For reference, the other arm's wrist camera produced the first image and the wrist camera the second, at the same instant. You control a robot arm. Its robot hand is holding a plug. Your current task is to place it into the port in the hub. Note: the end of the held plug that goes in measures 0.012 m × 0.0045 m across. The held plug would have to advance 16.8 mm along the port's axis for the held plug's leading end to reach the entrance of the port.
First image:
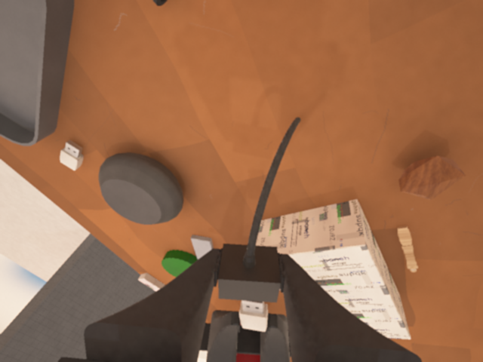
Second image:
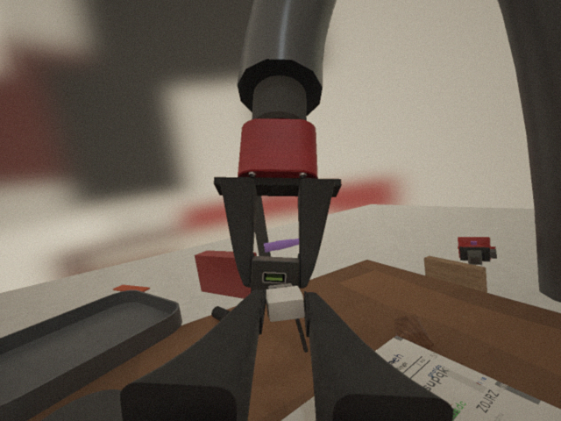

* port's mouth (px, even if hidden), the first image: [247, 282]
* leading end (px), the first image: [252, 298]
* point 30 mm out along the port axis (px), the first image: [244, 312]
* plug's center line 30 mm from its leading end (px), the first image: [254, 323]
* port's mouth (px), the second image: [274, 277]
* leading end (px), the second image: [280, 288]
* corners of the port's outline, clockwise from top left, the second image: [263, 272], [285, 273], [284, 282], [263, 281]
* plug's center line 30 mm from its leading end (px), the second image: [286, 310]
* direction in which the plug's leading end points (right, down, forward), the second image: [-0.09, -0.01, 1.00]
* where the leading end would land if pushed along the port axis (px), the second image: [280, 281]
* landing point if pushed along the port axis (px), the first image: [254, 279]
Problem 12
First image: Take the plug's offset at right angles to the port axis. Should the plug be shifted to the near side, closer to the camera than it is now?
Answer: Yes
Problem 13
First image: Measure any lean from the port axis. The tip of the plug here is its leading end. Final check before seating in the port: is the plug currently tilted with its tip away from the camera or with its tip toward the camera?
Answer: It is tilted with its tip 2.3° toward the camera.
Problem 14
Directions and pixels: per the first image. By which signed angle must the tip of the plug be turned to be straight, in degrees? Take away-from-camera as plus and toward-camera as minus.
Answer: +2.3°
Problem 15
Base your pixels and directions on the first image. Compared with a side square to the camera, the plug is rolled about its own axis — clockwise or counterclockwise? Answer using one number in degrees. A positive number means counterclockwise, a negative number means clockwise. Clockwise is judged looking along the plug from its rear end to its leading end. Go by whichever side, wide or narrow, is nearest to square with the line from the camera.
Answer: 12.6
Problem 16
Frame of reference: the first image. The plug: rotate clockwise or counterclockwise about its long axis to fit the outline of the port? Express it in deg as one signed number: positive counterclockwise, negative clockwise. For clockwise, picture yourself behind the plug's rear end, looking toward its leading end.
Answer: -7.8
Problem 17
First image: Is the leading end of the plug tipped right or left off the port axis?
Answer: left
